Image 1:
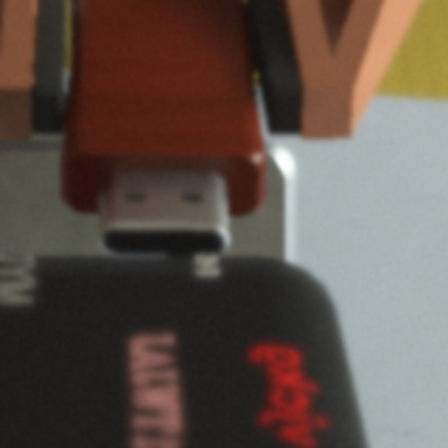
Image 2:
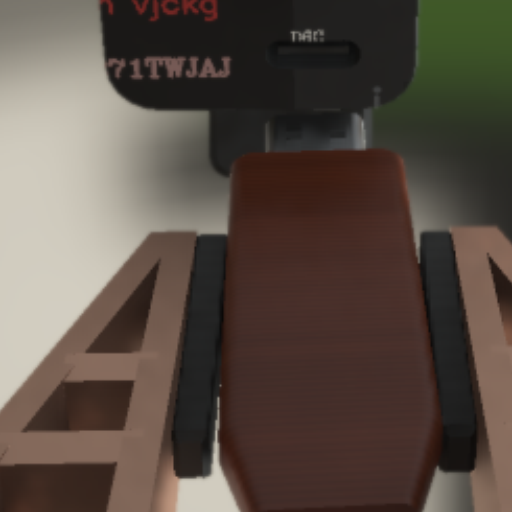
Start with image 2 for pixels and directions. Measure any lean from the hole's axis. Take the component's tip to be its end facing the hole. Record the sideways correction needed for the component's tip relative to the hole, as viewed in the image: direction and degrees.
Right, 2°
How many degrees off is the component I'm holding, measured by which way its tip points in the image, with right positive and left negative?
-2°
